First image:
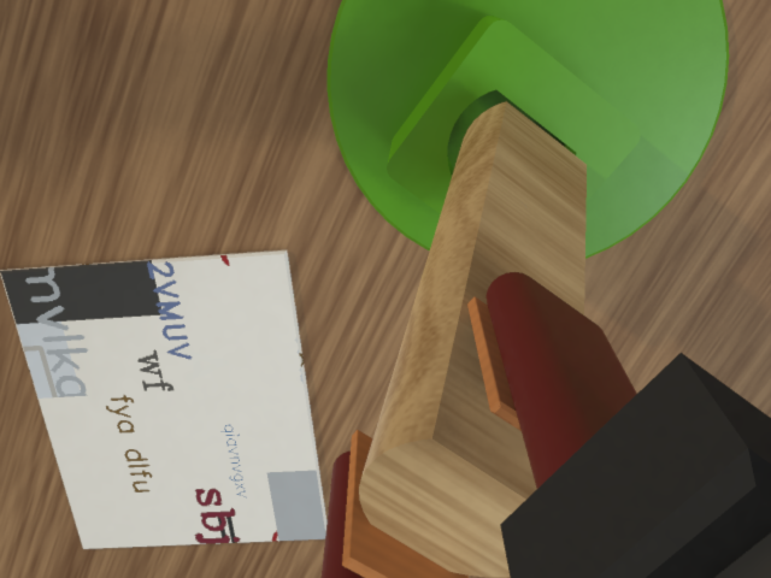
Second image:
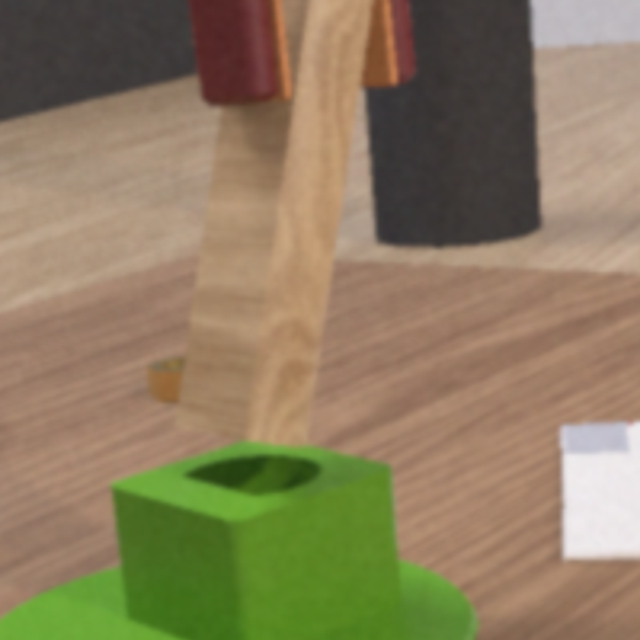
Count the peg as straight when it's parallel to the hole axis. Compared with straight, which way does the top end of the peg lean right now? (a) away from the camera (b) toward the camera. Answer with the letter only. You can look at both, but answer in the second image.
a
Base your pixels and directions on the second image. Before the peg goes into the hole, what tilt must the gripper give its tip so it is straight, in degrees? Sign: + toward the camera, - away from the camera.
-13°
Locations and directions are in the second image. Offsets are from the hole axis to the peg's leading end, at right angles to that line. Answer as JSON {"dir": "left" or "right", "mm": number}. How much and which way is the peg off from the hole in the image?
{"dir": "left", "mm": 1.3}
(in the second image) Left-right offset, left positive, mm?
1.3 mm
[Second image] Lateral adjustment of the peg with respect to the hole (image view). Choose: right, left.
Right
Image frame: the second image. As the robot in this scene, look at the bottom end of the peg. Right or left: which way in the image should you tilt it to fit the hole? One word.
right
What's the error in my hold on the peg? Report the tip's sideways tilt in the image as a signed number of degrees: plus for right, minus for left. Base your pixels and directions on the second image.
-14°
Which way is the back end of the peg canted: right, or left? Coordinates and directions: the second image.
It's canted right.
